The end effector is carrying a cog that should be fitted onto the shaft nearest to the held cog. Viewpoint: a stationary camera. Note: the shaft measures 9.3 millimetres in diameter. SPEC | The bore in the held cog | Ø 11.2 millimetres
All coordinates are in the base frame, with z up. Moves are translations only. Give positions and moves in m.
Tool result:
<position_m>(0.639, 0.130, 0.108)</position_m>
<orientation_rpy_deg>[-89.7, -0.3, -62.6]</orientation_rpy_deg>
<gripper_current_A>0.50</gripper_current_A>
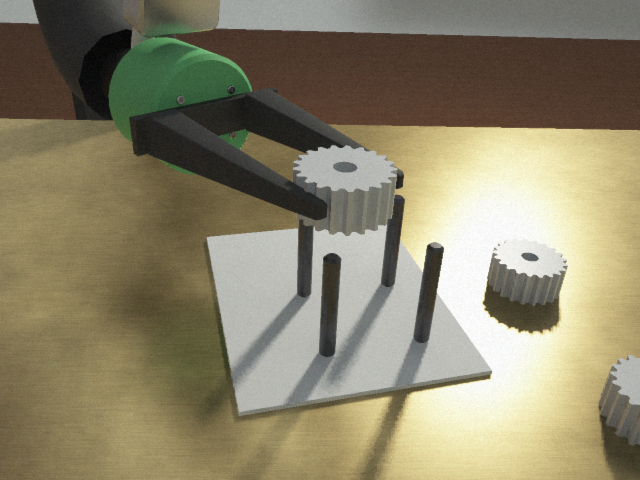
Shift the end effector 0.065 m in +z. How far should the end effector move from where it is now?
(0.000, 0.000, 0.065)

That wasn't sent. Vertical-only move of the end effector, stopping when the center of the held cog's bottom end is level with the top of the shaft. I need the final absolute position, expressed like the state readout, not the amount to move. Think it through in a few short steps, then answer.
Now at (0.639, 0.130, 0.108)
Move by (0.000, 0.000, -0.028)
x: 0.639 + 0.000 = 0.639
y: 0.130 + 0.000 = 0.130
z: 0.108 - 0.028 = 0.080
So: (0.639, 0.130, 0.080)
